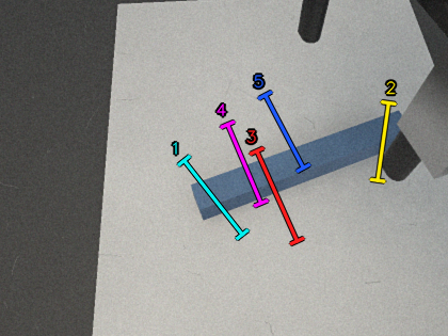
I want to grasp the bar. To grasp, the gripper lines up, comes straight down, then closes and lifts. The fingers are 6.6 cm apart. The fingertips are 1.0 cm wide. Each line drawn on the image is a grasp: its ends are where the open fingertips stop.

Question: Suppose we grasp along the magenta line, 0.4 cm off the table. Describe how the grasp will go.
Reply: It's held firmly, and lifts cleanly.
